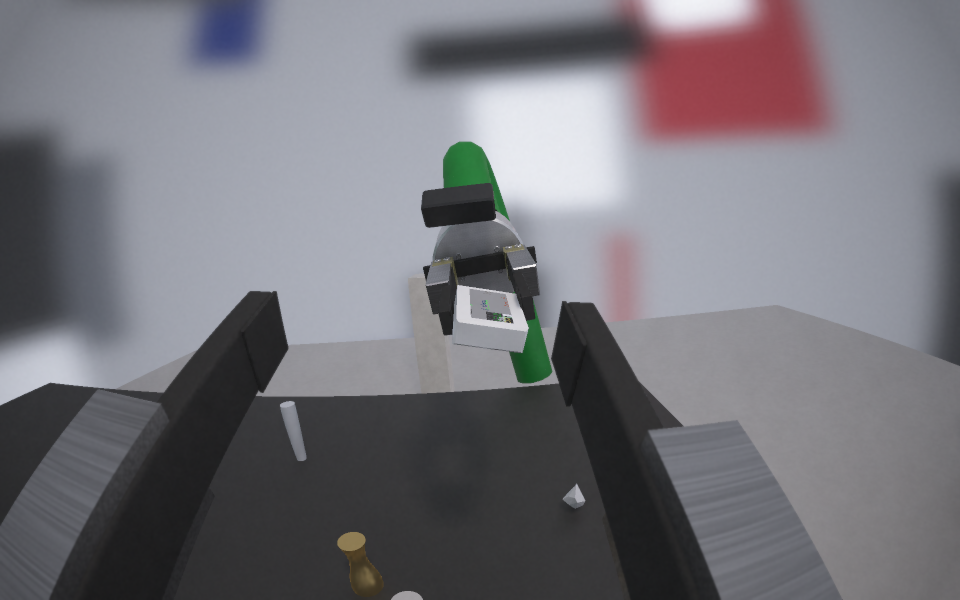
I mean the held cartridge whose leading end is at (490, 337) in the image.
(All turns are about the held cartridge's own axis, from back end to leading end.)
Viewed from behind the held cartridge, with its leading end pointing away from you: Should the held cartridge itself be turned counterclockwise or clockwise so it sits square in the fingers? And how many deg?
clockwise, 20 degrees
